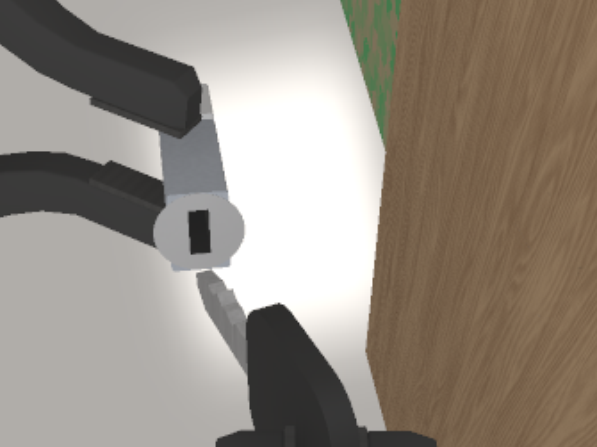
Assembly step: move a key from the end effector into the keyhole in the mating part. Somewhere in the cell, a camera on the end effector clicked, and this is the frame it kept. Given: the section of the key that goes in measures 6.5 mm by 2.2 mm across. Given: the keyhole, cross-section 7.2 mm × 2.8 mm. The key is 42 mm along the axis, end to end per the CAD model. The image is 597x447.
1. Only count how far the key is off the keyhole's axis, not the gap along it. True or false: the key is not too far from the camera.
False

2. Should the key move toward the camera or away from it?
toward

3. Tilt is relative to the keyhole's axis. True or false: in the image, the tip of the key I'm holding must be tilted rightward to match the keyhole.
True
